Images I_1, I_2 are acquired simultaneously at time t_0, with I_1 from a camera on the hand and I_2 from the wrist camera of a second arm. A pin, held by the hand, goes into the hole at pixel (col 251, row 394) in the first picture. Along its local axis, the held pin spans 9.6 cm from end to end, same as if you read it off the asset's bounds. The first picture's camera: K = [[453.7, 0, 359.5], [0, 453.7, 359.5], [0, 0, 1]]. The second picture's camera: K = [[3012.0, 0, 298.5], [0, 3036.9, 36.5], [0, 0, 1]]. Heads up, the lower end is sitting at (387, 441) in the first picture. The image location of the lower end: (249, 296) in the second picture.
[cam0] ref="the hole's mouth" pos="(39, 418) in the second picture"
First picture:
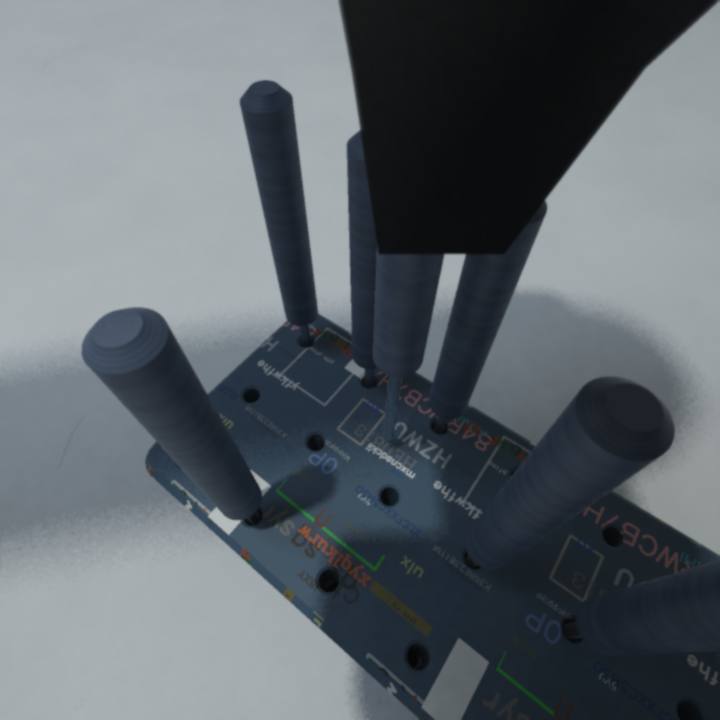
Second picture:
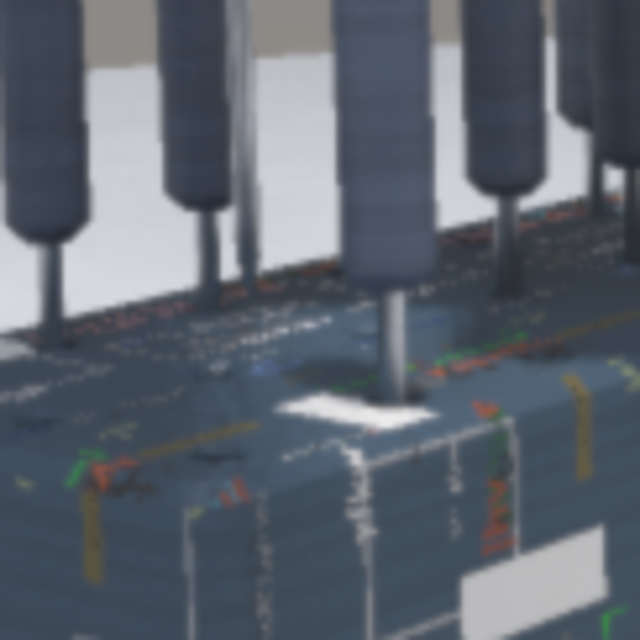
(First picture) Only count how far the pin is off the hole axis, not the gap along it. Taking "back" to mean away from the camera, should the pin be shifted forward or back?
back

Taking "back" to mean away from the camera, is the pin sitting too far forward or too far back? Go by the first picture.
too far forward

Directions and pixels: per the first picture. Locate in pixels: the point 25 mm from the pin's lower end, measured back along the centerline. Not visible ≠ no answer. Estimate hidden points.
(393, 390)

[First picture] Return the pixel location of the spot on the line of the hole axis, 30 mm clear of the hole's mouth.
(223, 326)

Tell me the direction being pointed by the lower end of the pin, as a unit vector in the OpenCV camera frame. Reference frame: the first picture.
[0.00, 0.56, 0.83]

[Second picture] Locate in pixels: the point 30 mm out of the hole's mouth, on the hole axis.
(24, 92)

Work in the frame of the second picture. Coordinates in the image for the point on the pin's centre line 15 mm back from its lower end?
(244, 151)

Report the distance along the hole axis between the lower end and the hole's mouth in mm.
3.8 mm

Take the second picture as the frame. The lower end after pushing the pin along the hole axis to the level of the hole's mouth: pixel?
(251, 332)

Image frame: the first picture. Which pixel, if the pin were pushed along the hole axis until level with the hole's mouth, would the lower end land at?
(387, 447)
